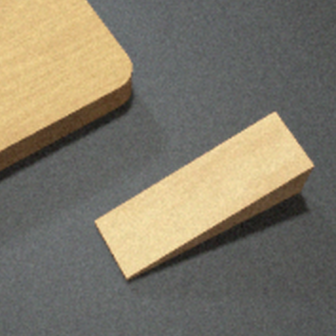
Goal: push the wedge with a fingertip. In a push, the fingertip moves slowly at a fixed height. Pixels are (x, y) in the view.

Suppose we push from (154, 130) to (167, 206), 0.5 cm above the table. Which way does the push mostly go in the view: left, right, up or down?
down

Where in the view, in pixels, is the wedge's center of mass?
(222, 188)

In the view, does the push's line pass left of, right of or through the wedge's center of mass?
Left of it

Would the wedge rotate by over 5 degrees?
Yes.
